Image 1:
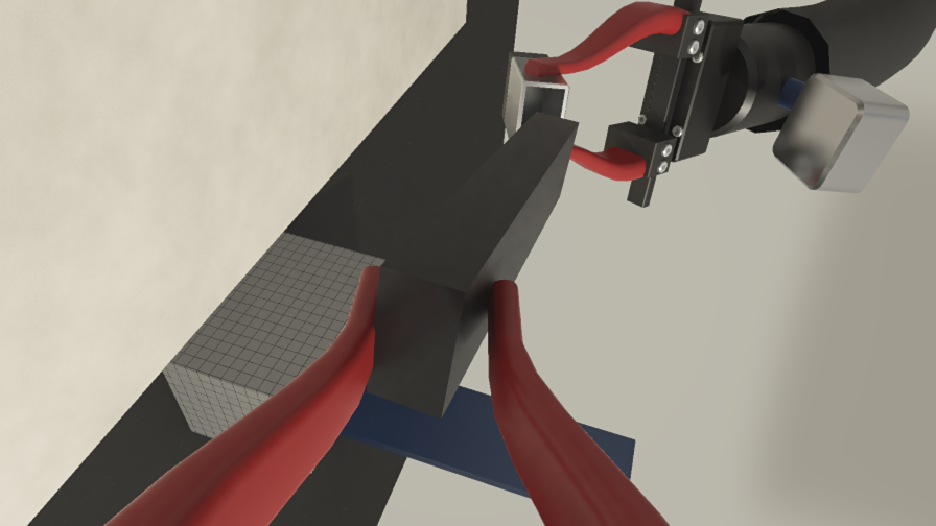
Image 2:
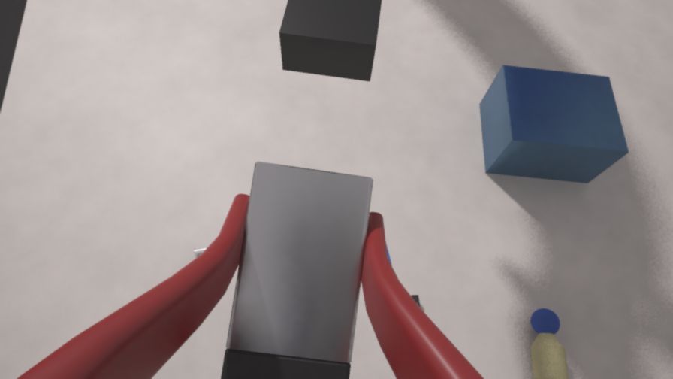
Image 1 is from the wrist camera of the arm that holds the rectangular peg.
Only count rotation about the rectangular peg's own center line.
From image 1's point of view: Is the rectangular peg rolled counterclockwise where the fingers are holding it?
No
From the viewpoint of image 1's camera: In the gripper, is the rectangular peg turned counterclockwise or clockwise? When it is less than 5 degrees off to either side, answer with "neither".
neither
